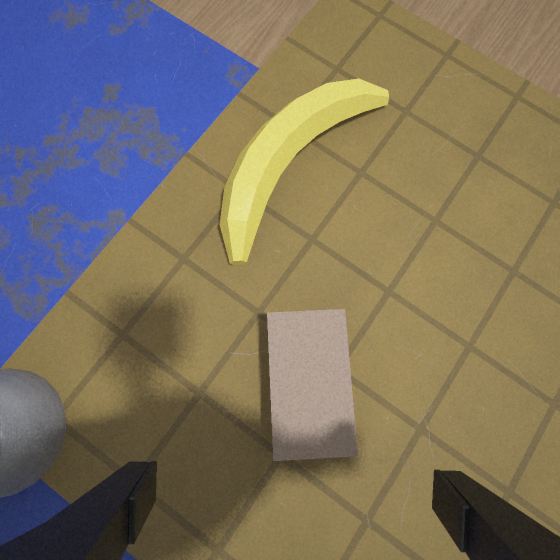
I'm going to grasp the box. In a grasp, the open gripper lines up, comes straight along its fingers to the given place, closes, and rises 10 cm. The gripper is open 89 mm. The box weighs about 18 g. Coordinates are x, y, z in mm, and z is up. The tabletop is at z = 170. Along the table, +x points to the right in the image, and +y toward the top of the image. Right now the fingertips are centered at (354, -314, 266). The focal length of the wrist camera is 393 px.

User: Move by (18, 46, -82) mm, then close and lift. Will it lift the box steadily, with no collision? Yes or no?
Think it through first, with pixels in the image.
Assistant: Open fingertips: (236, 349) and (397, 354)
Their height above the table: 14 mm
Way in: clear.
The fingers overlap it by 12 mm from their tips.
Width at the pads: 41 mm
Once gripped, the pads press on it head-on.
Weight: about 18 g
Center of mass: (308, 381)
The pads can hold that.
Answer: Yes
